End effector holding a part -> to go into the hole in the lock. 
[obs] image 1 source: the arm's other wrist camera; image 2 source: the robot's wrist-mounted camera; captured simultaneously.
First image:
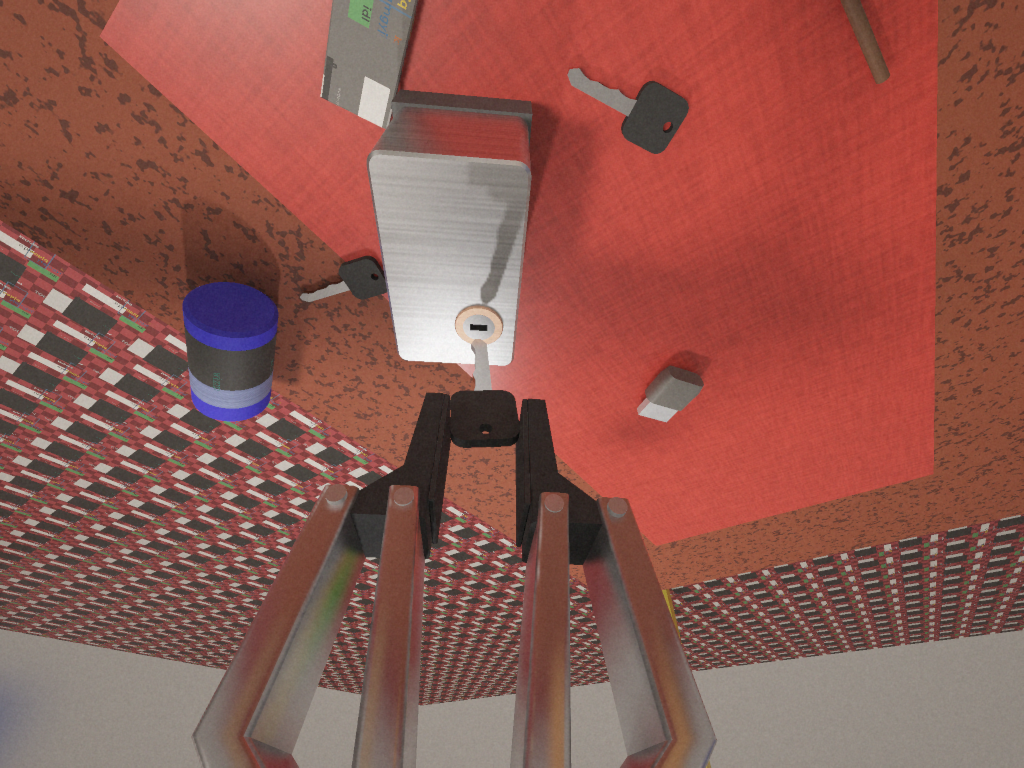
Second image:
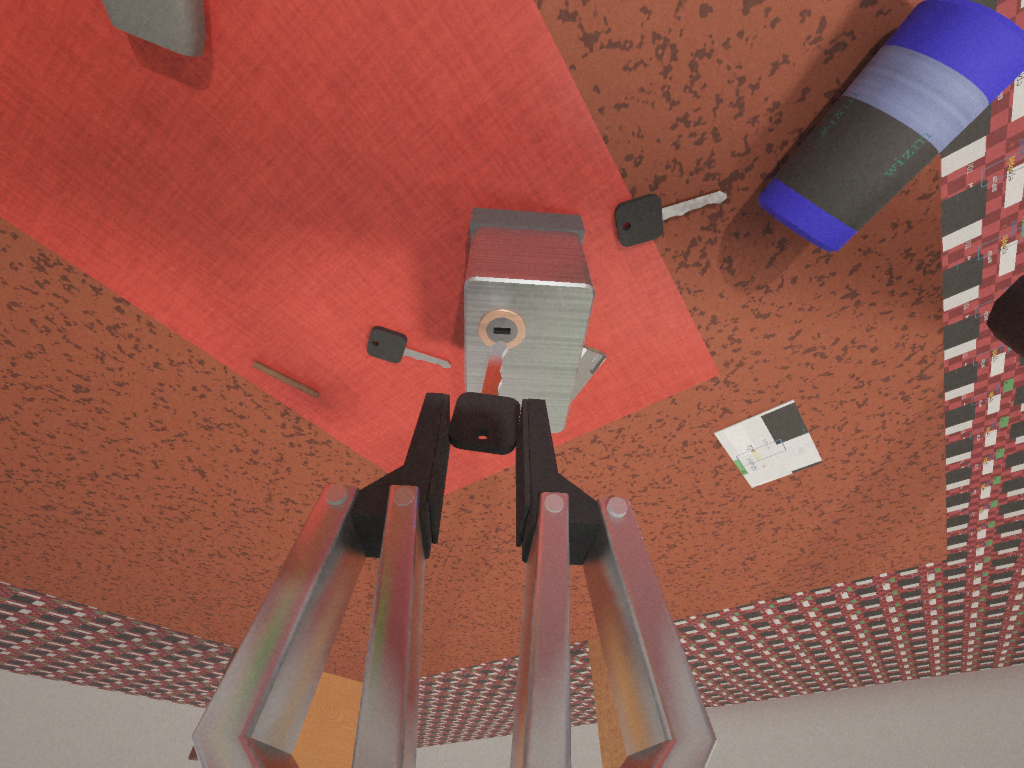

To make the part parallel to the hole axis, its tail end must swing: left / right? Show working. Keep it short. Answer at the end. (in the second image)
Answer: Leading end at [501, 343]
30 mm back along its center line: [489, 401]
If it were straight, that would be at [500, 399]
The difference has a component of 10.1 px left
At about 3.05 px/mm, that's 10.1 / 3.05 = 3.3 mm
Its tail end leans asin(3.3 / 30) = 6° that way, so its leading end points right
=> Right
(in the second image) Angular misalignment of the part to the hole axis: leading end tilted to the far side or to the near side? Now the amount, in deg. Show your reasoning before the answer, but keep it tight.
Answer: If it were straight, the part would be seen about 37° from end-on
It's seen about 40° from end-on
Its tail end leans 40 - 37 = 3° to the far side, so its leading end points to the near side
=> Near side, 3°
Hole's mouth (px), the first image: [478, 327]
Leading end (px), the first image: [477, 341]
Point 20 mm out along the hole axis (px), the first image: [475, 362]
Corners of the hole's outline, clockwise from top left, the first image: [470, 324], [487, 325], [487, 331], [470, 330]
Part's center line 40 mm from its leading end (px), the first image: [484, 419]
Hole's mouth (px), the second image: [501, 330]
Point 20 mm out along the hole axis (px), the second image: [501, 363]
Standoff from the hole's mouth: 8.5 mm
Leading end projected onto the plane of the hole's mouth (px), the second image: [501, 330]
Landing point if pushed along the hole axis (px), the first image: [478, 327]
